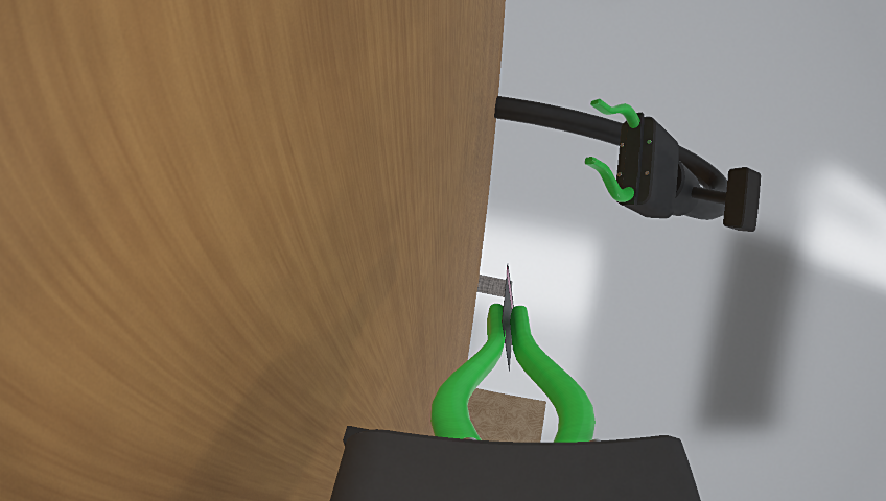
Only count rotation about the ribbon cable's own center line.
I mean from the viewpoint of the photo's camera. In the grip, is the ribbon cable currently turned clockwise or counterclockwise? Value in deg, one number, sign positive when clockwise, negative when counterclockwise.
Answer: -17

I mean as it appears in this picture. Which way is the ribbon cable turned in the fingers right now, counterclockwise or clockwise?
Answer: counterclockwise

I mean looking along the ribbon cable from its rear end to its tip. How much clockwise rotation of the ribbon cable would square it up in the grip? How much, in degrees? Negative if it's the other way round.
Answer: 17
